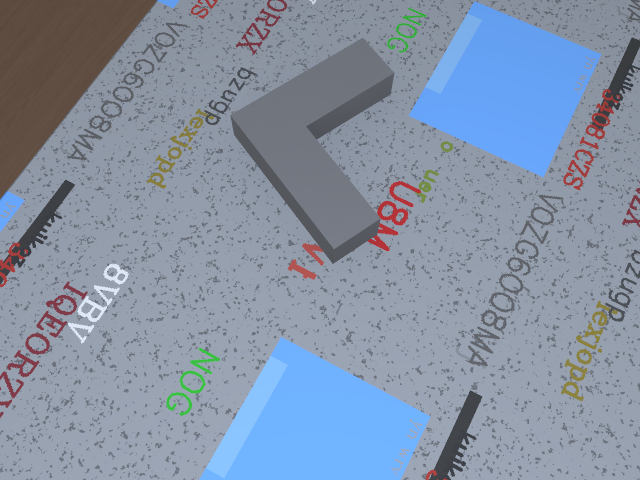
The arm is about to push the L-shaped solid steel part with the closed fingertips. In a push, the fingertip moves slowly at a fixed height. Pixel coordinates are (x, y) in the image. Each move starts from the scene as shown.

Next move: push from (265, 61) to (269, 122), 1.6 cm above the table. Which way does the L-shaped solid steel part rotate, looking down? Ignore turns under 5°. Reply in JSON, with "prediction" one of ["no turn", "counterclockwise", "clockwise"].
{"prediction": "counterclockwise"}

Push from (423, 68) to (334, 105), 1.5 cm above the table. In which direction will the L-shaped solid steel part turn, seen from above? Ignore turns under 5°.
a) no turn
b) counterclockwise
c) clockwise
b

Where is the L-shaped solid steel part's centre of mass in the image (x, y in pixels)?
(315, 141)

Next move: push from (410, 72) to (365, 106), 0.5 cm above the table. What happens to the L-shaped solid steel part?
It slides along with almost no turn.

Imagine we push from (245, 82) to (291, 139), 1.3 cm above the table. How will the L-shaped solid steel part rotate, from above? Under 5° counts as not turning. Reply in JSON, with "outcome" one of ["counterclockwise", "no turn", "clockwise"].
{"outcome": "counterclockwise"}

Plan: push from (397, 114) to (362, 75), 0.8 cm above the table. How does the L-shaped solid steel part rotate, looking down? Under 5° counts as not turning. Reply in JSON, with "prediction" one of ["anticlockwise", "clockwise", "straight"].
{"prediction": "anticlockwise"}

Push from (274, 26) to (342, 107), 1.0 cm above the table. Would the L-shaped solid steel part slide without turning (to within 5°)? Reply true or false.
false

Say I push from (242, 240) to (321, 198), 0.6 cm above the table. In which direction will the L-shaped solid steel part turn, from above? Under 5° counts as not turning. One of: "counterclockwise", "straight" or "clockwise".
counterclockwise

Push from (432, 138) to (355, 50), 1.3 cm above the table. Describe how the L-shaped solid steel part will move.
It slides, and turns counterclockwise by about 25° (seen from above).
